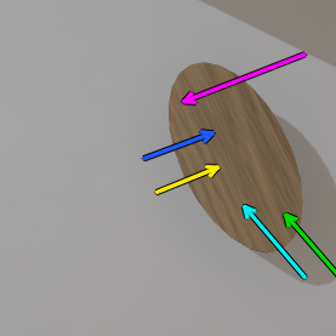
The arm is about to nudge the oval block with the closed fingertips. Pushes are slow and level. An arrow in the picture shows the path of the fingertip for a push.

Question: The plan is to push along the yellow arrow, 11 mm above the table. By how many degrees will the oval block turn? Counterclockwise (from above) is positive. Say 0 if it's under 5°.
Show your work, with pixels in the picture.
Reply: The push goes from [156, 192] to [217, 167].
In the picture, it goes mostly right.
The center of mass is at [235, 159].
The push's line passes through the center of mass.
Pushing right, through the center of mass, slides it with almost no turn.
Answer: 0
